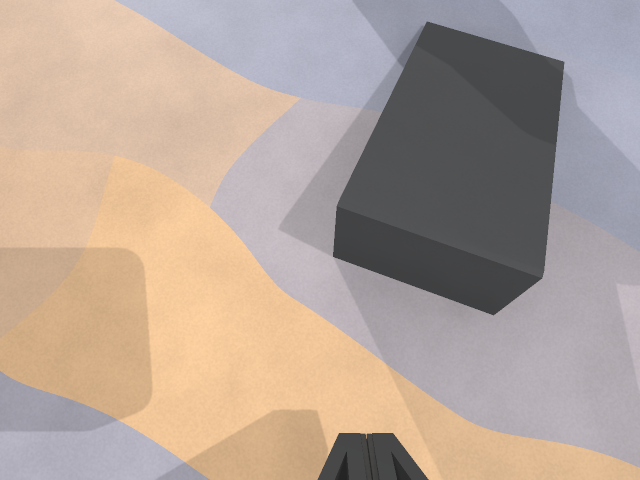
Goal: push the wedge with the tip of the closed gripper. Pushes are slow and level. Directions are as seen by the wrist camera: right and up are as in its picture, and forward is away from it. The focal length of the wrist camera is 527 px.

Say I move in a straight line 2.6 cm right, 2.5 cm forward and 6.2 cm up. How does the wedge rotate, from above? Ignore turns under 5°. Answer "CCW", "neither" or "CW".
neither
